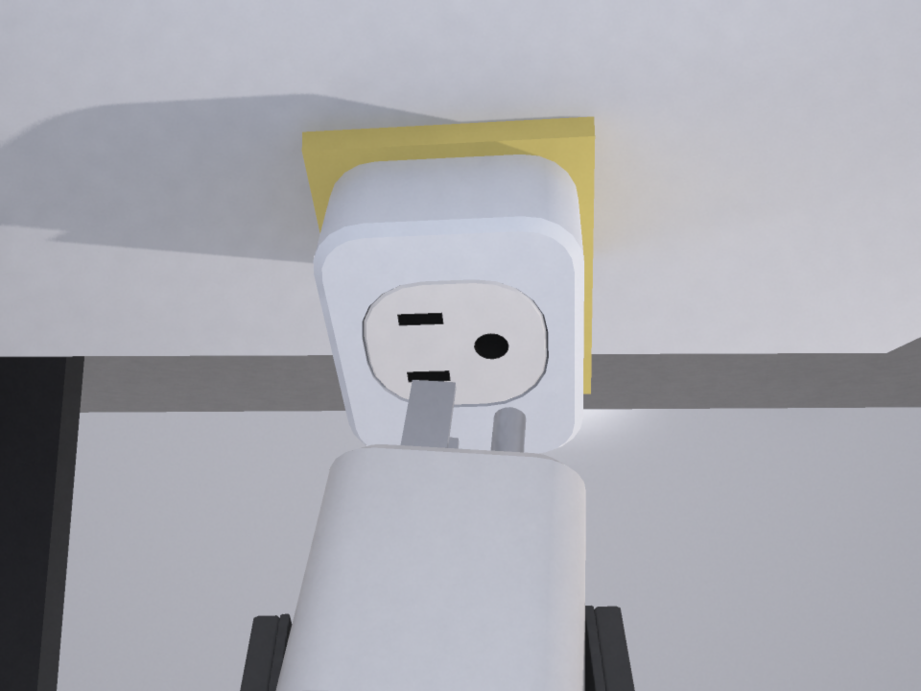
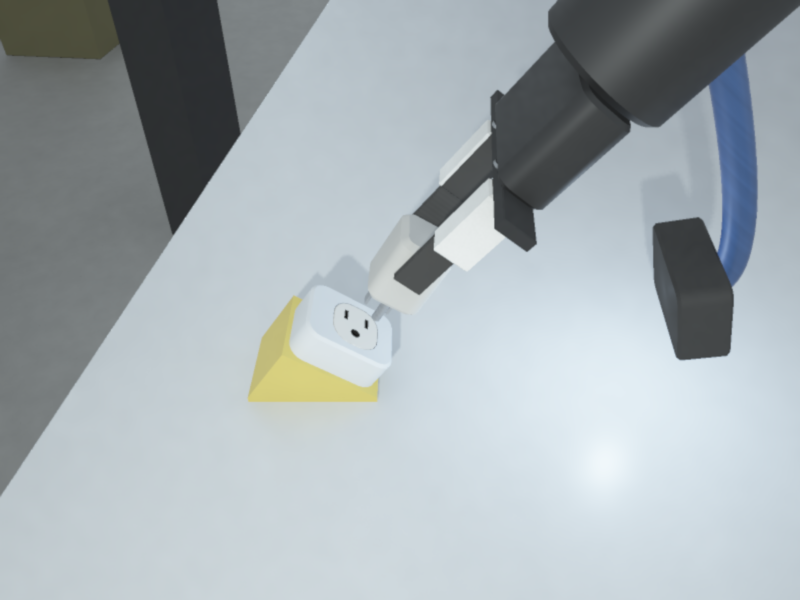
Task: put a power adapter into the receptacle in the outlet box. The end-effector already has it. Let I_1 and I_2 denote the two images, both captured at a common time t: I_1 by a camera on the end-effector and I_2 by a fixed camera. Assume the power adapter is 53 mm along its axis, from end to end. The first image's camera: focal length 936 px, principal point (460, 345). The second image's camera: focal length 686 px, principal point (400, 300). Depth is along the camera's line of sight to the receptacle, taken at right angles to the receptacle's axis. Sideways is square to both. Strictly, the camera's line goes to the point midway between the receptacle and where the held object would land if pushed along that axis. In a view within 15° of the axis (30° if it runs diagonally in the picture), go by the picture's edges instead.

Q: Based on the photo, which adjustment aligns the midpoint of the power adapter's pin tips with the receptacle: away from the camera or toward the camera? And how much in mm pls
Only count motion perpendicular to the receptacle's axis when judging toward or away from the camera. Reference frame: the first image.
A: 2 mm away

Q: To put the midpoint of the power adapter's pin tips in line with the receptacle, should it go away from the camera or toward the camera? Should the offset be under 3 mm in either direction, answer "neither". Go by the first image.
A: neither

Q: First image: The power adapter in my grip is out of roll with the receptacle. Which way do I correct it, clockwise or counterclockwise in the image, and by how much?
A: Counterclockwise, by 3.1°.

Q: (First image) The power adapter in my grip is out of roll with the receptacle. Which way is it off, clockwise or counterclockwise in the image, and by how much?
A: Clockwise, by 3.1°.

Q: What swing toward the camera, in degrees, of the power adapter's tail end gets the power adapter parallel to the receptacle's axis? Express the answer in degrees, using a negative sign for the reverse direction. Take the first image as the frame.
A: 3.7

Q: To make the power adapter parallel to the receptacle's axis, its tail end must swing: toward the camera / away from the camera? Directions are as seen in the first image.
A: toward

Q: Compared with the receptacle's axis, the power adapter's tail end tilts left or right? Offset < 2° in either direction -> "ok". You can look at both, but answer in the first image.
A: left

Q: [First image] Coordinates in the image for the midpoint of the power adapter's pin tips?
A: (470, 413)

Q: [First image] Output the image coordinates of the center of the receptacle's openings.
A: (455, 347)

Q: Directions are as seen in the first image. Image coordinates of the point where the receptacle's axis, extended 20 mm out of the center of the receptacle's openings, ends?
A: (449, 438)

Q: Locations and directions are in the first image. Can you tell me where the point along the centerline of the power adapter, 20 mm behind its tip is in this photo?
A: (457, 526)

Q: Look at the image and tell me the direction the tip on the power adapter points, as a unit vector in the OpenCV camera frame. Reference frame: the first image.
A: [0.10, -0.71, 0.70]

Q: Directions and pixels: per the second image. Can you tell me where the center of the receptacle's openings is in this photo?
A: (355, 325)

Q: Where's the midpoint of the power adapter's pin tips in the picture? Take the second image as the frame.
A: (375, 311)

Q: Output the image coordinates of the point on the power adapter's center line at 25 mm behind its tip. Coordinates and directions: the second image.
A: (400, 278)

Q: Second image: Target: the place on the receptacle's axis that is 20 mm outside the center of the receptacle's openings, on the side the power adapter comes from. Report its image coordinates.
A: (376, 302)

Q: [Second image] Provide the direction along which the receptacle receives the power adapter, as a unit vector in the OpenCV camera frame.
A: [-0.56, 0.63, 0.54]

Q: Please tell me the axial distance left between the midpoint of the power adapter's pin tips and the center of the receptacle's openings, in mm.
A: 17

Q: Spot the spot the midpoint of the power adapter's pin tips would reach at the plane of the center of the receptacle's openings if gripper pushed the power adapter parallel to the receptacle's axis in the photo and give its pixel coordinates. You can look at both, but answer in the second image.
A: (358, 331)

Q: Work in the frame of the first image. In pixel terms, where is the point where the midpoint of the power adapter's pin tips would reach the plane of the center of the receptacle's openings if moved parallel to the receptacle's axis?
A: (474, 338)
